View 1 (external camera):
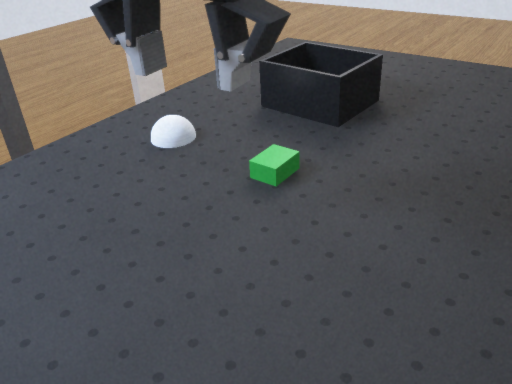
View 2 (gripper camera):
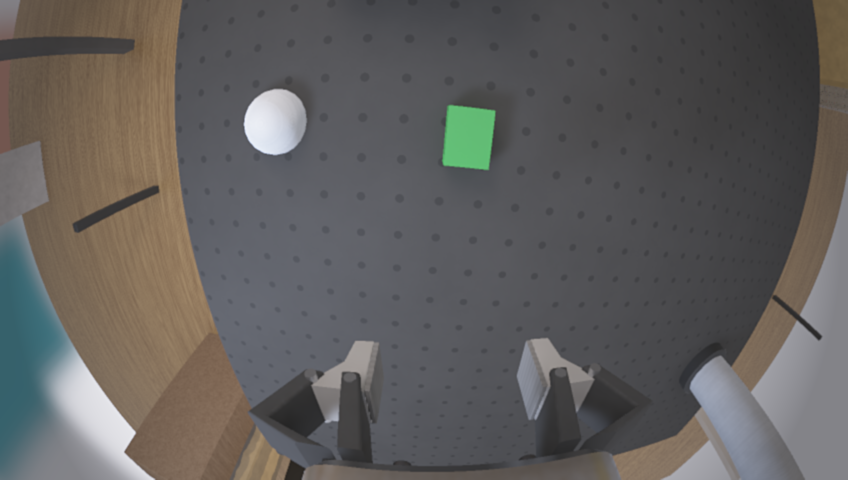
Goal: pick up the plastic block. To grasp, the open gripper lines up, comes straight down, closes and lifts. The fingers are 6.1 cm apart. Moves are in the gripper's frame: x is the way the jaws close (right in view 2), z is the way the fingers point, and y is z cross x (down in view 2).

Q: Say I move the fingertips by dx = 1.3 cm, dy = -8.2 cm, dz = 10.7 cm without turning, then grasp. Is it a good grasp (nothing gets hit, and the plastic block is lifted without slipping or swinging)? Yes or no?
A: Yes
